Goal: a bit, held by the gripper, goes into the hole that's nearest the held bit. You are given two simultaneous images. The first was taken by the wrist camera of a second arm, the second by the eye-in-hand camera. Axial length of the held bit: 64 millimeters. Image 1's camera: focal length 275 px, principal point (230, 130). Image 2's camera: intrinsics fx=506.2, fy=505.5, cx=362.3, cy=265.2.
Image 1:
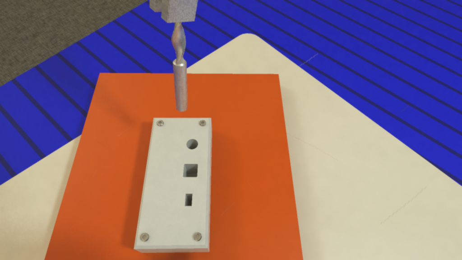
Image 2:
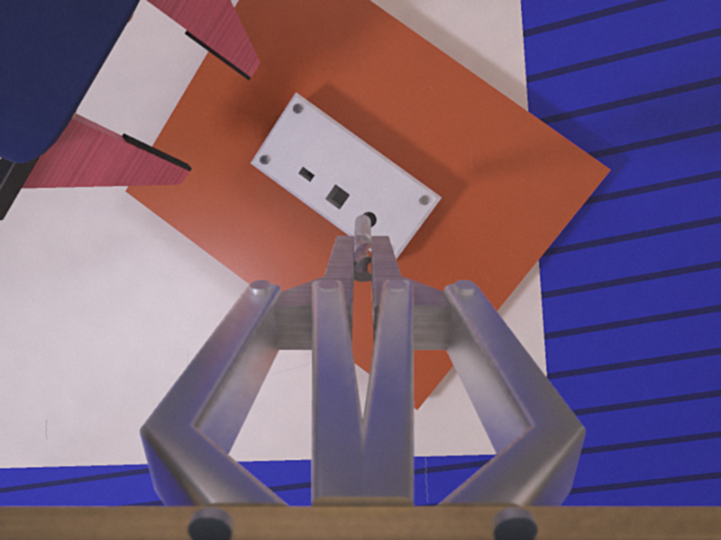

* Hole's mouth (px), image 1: (192, 144)
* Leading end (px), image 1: (181, 108)
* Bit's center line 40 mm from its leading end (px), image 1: (178, 37)
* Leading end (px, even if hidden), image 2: (362, 222)
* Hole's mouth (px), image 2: (368, 219)
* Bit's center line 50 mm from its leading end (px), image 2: (362, 261)
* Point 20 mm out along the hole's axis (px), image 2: (362, 221)
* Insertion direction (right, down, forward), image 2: [0.15, -0.12, 0.98]
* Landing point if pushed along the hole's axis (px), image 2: (374, 219)
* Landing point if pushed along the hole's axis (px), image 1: (189, 141)

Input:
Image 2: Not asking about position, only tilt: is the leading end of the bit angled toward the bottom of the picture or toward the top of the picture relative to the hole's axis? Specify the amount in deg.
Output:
Up, 11°

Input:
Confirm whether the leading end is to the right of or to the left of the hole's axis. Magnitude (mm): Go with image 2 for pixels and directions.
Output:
Right, 2.8 mm

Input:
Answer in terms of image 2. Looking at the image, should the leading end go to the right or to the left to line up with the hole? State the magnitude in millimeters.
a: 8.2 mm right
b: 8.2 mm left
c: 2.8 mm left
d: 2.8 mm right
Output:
c

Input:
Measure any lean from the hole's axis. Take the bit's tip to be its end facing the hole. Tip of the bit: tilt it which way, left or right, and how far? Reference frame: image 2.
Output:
8° to the right
